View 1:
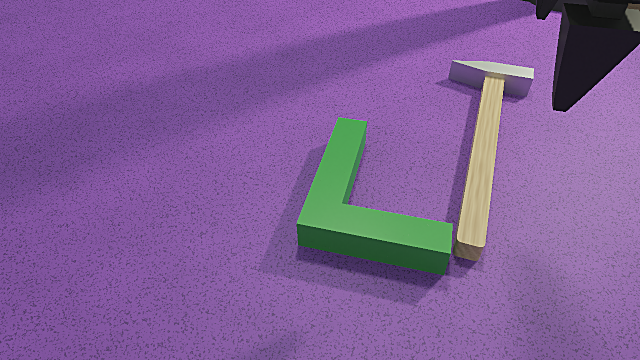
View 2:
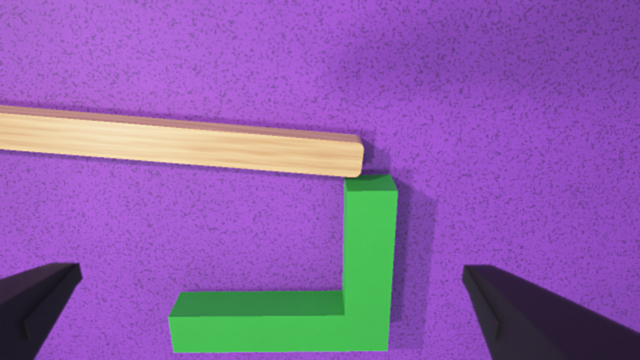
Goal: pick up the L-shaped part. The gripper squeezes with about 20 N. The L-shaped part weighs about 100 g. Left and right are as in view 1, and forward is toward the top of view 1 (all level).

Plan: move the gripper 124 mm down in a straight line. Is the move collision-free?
No
